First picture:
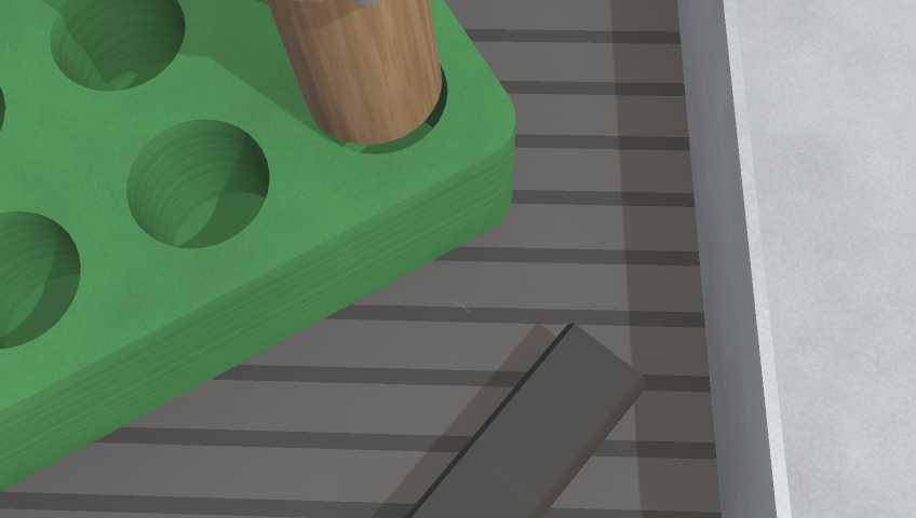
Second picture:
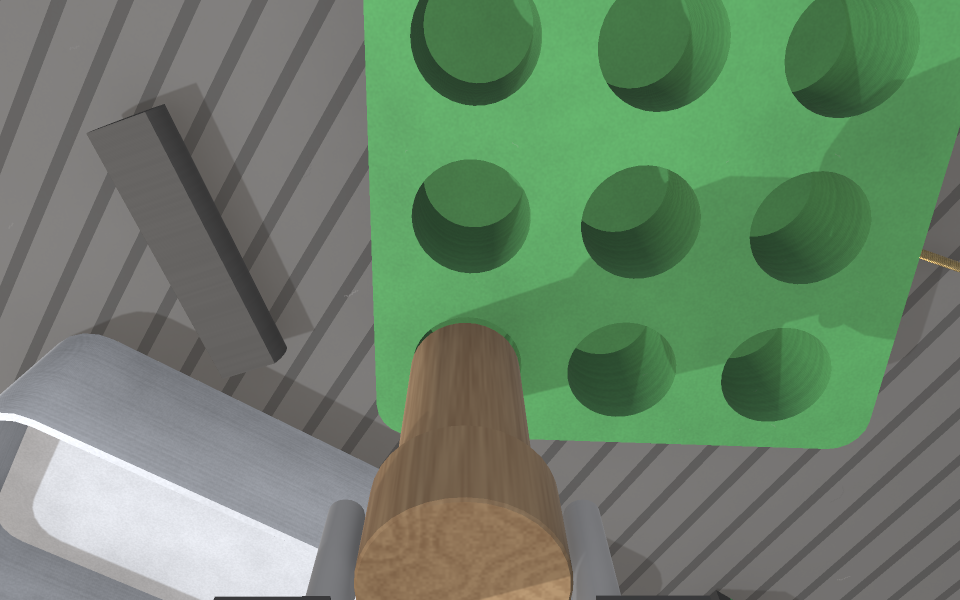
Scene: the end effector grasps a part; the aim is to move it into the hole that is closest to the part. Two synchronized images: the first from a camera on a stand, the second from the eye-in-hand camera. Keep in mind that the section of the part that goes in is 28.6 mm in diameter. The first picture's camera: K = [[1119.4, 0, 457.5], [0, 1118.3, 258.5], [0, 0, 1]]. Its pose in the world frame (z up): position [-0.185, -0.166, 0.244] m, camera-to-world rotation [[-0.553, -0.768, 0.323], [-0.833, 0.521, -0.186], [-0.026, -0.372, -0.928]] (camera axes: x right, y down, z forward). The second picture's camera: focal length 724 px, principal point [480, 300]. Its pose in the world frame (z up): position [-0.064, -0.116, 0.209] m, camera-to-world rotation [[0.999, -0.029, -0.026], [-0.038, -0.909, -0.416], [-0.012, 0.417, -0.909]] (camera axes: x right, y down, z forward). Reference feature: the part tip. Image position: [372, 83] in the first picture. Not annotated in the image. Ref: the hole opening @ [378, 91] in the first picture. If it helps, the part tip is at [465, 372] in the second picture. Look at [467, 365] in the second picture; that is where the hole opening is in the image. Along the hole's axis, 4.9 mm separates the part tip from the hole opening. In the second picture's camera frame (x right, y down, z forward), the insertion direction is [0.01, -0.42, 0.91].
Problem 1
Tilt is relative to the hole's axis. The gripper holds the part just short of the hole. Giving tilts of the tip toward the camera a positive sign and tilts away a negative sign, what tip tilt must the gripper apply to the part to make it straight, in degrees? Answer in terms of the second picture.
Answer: +2°
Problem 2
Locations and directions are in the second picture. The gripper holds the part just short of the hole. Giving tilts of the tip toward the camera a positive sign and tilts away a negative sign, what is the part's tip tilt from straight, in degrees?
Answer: -2°
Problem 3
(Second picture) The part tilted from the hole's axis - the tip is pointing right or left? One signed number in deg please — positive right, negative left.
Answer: -1
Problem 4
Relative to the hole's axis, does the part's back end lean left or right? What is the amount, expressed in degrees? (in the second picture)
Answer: Right, 1°
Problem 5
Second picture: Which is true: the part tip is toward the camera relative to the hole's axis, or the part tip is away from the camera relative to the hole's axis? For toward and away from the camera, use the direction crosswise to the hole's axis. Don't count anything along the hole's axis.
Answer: Toward
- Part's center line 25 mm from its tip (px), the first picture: [354, 12]
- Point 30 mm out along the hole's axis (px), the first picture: [363, 9]
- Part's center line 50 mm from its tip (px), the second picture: [464, 491]
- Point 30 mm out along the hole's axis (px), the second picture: [463, 430]
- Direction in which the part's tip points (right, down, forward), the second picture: [-0.02, -0.39, 0.92]
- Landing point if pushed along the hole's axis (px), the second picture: [465, 362]
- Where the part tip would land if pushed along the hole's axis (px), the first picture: [374, 95]
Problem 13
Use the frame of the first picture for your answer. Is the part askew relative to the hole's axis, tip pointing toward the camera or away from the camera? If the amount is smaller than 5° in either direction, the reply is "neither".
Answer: neither
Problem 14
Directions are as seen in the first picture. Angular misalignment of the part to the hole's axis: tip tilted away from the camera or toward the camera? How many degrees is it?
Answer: Toward, 1°
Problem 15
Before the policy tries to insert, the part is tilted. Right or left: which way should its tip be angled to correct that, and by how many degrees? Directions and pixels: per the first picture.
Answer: Left, 2 degrees
